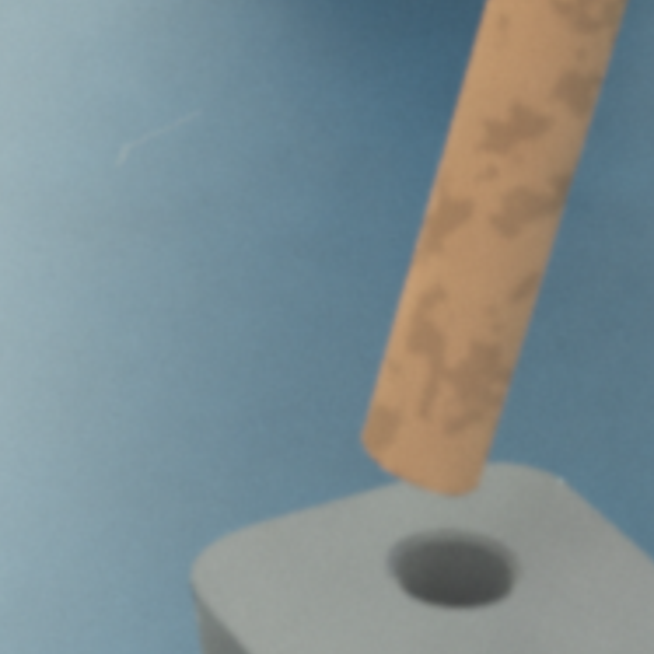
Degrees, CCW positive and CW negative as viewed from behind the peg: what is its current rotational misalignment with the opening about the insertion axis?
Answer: 5°
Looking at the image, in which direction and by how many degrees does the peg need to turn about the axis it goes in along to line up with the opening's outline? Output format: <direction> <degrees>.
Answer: clockwise 5
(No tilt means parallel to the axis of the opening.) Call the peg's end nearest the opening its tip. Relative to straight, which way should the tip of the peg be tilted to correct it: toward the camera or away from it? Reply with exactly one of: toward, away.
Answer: away
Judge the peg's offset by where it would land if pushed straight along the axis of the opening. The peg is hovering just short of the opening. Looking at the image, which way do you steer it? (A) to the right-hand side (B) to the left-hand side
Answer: A
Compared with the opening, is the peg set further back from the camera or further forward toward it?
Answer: Further back
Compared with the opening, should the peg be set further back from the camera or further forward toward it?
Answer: Further forward
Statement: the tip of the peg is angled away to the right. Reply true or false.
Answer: false
